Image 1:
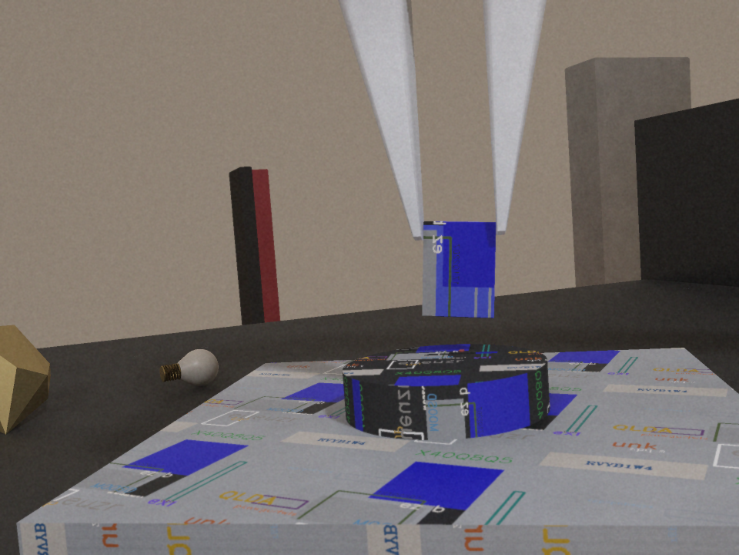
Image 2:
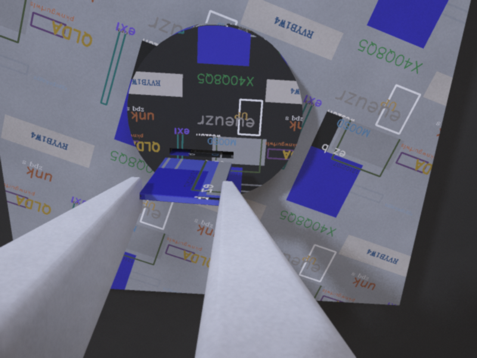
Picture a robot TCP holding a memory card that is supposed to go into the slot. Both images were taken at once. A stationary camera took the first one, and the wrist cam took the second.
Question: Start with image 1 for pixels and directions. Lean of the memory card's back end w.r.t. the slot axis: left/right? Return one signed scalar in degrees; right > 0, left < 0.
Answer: 5

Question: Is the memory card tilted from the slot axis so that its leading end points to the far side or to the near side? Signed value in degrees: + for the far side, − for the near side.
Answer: 1

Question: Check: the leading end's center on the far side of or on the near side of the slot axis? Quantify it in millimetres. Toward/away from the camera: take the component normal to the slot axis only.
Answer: 0.9 mm to the near side

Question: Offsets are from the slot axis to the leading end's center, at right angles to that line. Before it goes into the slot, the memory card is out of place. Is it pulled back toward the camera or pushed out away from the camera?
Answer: Pulled back
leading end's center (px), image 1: [457, 316]
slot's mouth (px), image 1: [460, 353]
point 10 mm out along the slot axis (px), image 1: [458, 324]
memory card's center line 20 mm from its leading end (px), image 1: [459, 257]
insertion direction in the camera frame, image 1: [0.07, 0.99, 0.08]
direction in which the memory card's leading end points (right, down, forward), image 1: [-0.01, 1.00, 0.10]
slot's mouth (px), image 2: [201, 153]
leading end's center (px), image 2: [198, 162]
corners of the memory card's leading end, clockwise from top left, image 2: [165, 157], [231, 162], [231, 167], [165, 162]
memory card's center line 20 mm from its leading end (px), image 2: [187, 184]
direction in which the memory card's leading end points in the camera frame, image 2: [0.10, -0.37, 0.92]
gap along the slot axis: 12.8 mm
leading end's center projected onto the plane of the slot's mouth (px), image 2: [201, 150]
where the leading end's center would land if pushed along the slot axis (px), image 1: [460, 354]
